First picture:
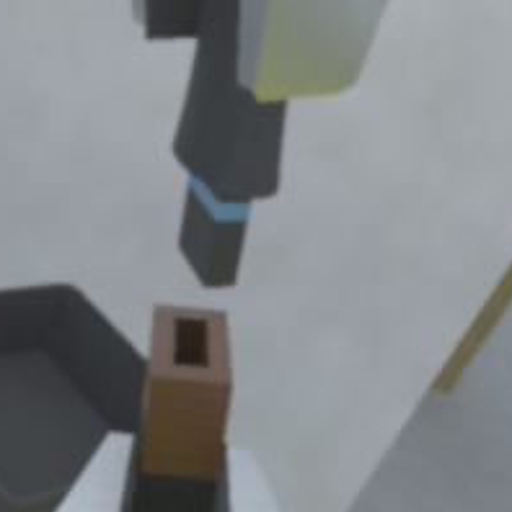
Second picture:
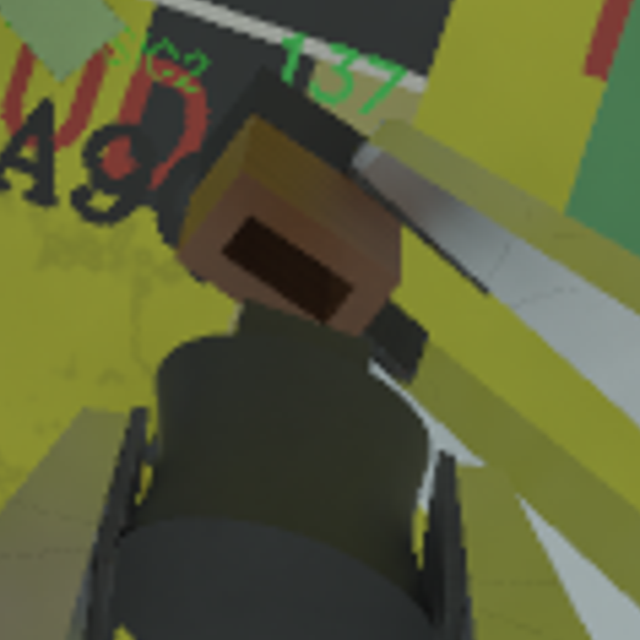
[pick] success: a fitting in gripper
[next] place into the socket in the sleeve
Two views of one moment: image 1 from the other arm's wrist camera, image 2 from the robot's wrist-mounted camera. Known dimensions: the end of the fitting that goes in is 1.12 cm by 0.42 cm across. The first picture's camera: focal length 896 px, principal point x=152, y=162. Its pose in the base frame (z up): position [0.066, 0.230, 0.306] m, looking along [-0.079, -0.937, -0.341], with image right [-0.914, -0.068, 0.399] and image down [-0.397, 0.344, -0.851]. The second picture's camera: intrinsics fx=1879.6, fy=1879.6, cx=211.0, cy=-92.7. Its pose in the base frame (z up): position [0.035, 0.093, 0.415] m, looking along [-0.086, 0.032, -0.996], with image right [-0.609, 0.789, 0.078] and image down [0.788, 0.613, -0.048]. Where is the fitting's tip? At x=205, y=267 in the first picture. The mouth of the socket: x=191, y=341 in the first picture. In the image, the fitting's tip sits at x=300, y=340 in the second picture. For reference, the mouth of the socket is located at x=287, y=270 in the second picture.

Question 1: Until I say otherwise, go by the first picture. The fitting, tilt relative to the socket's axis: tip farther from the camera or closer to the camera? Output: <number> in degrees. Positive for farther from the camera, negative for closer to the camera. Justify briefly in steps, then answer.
If it were straight, the fitting would be seen about 61° from end-on
It's seen about 63° from end-on
Its back end leans 63 - 61 = 2° farther from the camera, so its tip points closer to the camera
Final answer: -2
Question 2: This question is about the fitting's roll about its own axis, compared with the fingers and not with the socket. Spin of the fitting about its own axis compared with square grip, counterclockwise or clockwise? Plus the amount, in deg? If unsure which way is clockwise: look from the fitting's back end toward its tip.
11° clockwise
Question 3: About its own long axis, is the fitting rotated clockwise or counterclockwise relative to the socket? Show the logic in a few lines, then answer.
Across its tip, its midline runs from x=190, y=267 to x=219, y=266
Matched to the socket, that would run from x=189, y=264 to x=220, y=269
So it's rolled about 17° counterclockwise
Final answer: Counterclockwise
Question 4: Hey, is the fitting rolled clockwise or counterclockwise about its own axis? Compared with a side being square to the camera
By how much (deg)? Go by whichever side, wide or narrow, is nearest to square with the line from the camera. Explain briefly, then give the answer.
Across its tip, its midline runs from x=190, y=267 to x=219, y=266
Square to the camera, that would run from x=189, y=264 to x=220, y=269
So it's rolled about 23° counterclockwise
Final answer: 23° counterclockwise
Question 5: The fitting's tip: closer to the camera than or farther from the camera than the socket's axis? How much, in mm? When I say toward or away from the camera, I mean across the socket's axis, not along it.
1.8 mm closer
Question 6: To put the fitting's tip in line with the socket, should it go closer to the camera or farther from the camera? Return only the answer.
Farther
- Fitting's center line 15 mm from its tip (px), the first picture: x=224, y=159
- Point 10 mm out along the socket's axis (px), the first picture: x=199, y=277
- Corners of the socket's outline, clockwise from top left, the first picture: x=174, y=316, x=207, y=319, x=209, y=368, x=173, y=364
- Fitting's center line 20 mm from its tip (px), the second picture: x=289, y=449
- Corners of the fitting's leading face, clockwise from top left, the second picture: x=247, y=298, x=368, y=340, x=353, y=382, x=232, y=341
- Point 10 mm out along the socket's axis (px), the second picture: x=282, y=318
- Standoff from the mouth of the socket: 12.6 mm
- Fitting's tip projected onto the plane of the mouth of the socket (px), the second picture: x=306, y=278
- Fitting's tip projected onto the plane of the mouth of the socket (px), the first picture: x=194, y=348
